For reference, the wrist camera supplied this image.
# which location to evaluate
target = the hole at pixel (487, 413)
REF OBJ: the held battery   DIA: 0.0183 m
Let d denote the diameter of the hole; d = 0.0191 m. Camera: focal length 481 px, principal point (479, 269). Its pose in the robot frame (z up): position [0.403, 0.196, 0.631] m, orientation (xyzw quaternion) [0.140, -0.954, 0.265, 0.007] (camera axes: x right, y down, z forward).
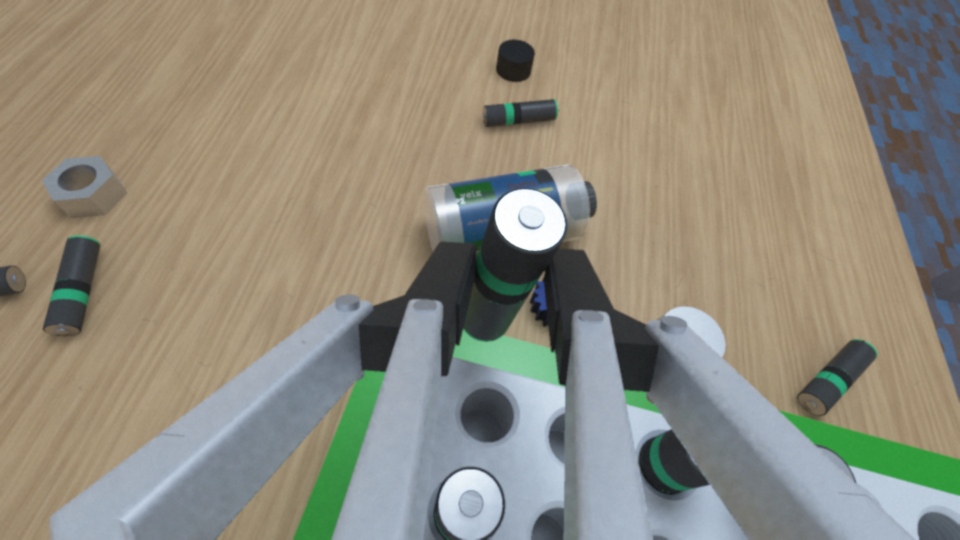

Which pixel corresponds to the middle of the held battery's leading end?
(484, 317)
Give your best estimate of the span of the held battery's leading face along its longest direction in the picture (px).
52 px
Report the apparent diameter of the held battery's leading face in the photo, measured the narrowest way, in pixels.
47 px
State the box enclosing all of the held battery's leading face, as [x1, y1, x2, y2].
[459, 293, 509, 342]
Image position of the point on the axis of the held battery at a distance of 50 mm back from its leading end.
(516, 249)
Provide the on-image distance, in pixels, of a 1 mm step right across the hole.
2.9
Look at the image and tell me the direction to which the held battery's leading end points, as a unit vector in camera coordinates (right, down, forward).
[-0.16, 0.44, 0.88]
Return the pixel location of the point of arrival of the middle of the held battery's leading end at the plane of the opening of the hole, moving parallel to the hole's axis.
(481, 333)
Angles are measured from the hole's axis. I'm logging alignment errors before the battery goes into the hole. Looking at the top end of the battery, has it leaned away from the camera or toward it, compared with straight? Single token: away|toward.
toward
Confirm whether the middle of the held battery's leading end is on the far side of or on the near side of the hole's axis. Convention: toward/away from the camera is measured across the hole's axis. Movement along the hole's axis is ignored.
Far side
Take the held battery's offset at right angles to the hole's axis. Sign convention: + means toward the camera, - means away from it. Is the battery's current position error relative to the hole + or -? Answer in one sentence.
The error is -.
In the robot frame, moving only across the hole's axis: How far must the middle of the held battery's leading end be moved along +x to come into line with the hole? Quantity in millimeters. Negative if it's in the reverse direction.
-10.2
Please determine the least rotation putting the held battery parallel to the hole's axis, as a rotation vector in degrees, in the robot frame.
[2, 5, 0]
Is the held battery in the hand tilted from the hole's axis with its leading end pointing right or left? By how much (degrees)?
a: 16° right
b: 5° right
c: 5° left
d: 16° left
c
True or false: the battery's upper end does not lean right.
false
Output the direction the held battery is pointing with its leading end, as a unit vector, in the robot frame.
[0.08, -0.04, -1.00]
